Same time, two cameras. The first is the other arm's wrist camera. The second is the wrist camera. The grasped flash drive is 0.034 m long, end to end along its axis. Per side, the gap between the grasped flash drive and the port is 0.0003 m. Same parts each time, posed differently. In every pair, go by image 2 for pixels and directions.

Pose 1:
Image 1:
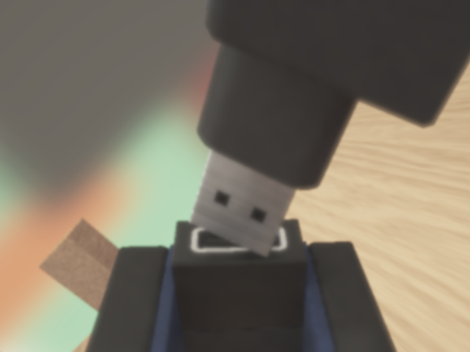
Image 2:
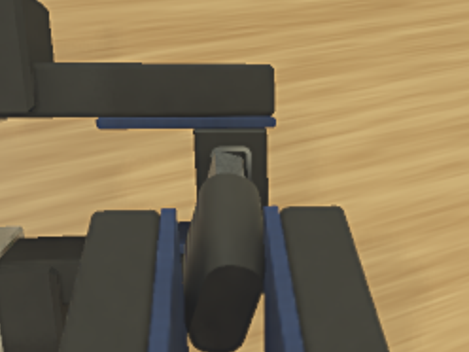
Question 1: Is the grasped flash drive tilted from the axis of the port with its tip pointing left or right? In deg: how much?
Left, 0.1°
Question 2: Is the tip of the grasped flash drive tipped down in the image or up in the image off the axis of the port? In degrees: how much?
Up, 20.0°
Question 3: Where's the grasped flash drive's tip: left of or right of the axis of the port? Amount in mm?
Left, 2.2 mm
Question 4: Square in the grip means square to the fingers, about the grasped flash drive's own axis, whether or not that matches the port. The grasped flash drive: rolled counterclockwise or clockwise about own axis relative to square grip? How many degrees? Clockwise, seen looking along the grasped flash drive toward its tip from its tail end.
Clockwise, 17.1°
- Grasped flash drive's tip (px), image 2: (219, 186)
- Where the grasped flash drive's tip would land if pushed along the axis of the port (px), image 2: (219, 184)

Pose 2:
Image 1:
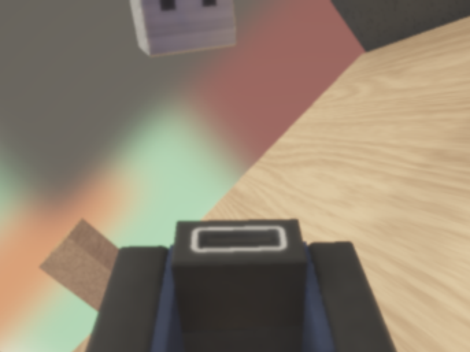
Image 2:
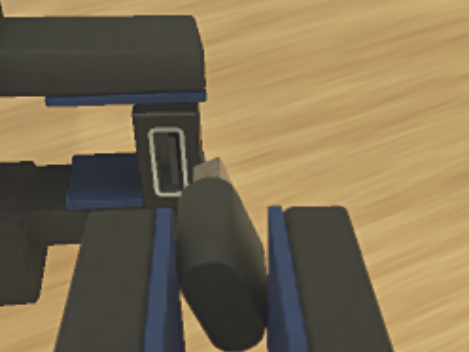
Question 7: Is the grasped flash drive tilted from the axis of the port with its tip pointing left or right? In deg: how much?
Right, 1.2°
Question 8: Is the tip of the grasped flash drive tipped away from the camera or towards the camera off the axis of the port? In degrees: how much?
Away, 2.1°
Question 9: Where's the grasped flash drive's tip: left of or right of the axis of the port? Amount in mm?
Right, 9.5 mm
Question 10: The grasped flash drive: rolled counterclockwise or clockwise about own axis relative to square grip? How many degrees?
Counterclockwise, 23.0°
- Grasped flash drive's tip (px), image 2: (222, 192)
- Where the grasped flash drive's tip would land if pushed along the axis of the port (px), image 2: (219, 135)

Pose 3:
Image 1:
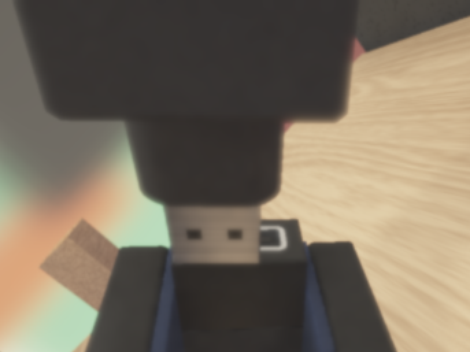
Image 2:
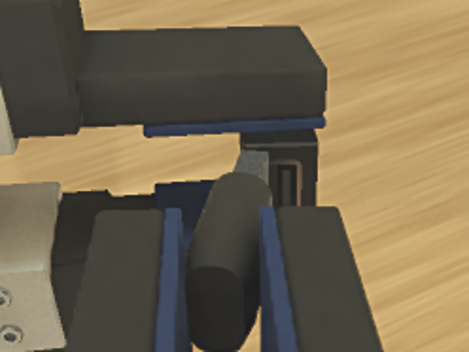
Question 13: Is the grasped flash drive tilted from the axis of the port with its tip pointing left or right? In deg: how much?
Right, 11.8°
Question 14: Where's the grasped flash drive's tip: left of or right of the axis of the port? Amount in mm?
Left, 4.0 mm
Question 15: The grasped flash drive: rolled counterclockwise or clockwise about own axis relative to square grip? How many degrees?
Clockwise, 0.1°
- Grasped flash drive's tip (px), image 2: (254, 184)
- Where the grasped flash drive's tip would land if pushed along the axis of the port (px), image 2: (254, 182)

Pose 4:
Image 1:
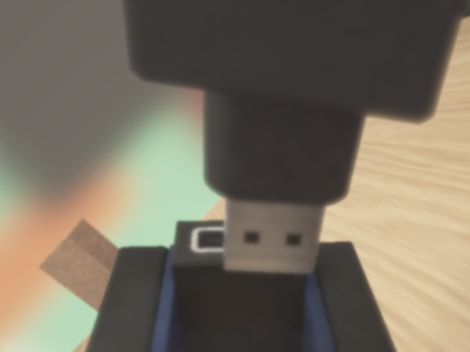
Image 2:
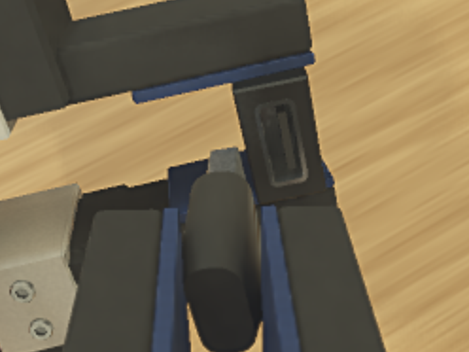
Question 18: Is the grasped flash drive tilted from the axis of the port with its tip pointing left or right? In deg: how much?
Right, 4.2°
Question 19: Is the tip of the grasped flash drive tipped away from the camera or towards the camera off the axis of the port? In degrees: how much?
Towards, 5.3°
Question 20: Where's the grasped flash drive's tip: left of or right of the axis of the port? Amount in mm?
Left, 8.8 mm
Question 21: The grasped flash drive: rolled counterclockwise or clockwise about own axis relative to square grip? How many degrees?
Counterclockwise, 11.0°
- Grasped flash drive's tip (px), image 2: (232, 181)
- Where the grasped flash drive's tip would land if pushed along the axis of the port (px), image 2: (232, 176)

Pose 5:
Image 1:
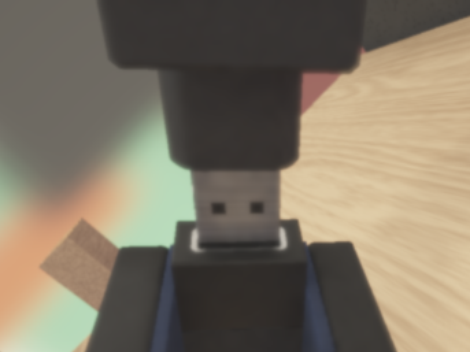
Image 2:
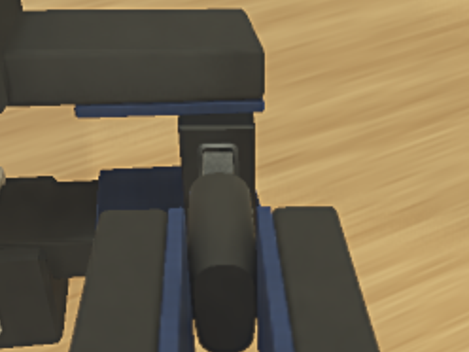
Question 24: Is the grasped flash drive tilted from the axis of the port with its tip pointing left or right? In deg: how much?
0.0°
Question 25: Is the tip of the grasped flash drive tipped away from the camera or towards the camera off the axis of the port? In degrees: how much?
0.0°
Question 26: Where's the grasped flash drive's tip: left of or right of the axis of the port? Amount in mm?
0.0 mm
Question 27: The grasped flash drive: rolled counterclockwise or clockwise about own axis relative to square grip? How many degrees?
0.0°
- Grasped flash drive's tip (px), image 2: (219, 186)
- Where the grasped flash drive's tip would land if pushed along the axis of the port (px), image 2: (219, 184)

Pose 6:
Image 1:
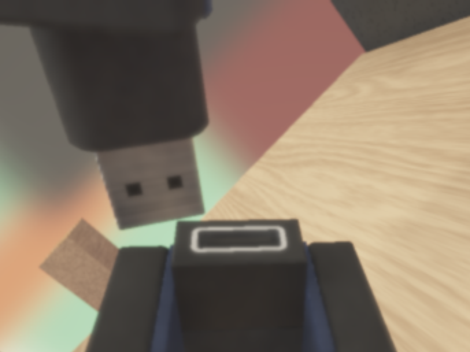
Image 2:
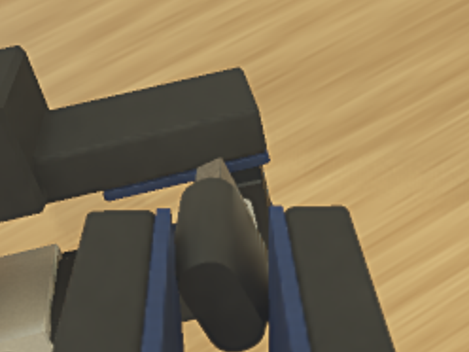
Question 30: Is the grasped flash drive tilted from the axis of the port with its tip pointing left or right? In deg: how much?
Right, 2.1°
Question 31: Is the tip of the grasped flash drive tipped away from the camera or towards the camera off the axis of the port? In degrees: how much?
Away, 3.0°
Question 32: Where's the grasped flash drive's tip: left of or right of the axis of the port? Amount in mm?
Left, 2.0 mm
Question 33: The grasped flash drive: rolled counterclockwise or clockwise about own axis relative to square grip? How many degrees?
Counterclockwise, 24.9°
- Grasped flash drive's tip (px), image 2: (225, 193)
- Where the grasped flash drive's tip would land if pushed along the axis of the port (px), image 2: (225, 181)
